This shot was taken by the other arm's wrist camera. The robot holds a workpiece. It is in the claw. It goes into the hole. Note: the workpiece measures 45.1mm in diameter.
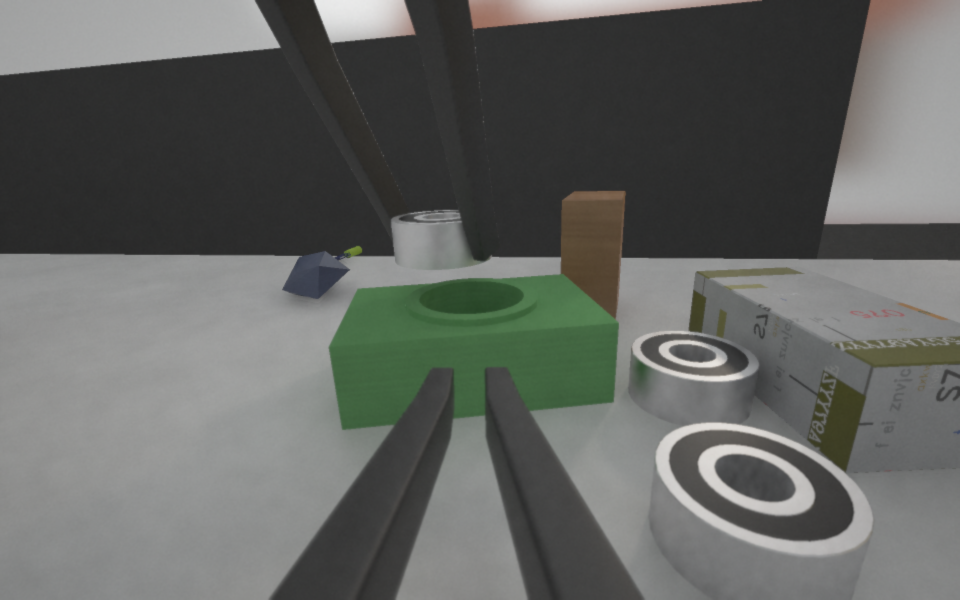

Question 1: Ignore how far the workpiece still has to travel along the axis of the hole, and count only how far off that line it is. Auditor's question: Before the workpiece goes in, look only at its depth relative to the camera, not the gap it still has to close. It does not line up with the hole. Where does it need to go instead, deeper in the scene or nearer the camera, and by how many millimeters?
Nearer the camera, 18.2 mm

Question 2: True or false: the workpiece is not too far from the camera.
False

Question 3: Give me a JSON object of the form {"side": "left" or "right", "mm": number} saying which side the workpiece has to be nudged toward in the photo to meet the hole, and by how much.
{"side": "right", "mm": 11.6}

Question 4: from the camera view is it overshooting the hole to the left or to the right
to the left
